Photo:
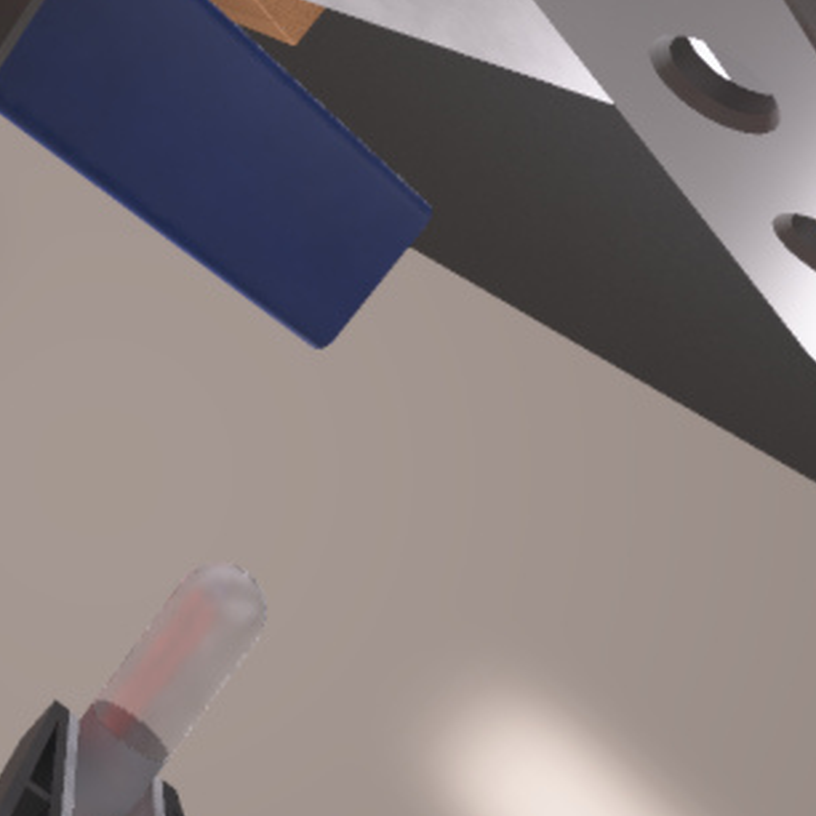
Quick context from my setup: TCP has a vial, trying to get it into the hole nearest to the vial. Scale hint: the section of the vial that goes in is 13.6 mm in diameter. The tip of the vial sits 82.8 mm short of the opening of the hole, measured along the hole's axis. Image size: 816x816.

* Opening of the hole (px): (712, 85)
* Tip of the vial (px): (246, 573)
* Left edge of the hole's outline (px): (662, 50)
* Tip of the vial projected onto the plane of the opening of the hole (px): (670, 96)

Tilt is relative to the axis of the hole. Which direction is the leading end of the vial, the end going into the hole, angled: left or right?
left

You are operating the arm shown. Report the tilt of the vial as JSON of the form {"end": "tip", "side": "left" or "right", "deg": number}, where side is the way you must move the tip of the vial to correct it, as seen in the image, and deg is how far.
{"end": "tip", "side": "right", "deg": 5}

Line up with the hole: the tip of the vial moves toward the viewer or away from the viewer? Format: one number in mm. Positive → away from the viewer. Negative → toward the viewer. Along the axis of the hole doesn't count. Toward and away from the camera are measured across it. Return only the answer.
-9.3

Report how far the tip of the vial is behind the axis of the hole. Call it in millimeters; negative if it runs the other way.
9.3

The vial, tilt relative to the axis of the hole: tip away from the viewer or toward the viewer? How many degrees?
3° away

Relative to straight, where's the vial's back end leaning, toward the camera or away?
It's leaning toward the camera.
